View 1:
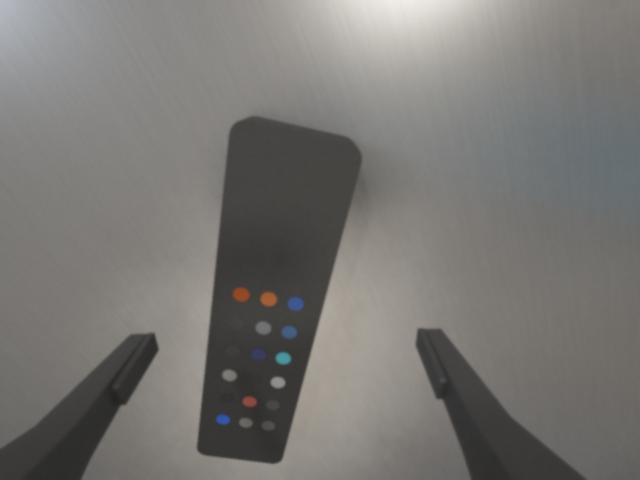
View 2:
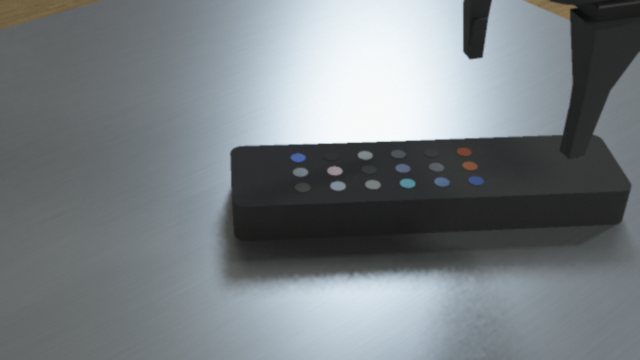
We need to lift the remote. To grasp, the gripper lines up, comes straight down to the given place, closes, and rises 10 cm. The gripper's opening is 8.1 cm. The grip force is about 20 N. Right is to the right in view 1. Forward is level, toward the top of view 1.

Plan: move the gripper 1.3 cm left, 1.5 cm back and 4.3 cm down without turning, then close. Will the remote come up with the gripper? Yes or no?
Yes

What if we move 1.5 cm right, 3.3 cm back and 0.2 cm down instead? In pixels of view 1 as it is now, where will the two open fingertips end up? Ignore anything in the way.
(220, 408) and (446, 404)

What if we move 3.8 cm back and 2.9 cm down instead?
(203, 363) and (387, 360)

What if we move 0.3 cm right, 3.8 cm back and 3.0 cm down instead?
(210, 361) and (393, 358)

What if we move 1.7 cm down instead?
(178, 307) and (402, 303)

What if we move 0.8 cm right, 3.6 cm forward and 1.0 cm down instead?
(175, 220) and (449, 216)

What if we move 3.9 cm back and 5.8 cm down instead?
(220, 323) and (376, 320)
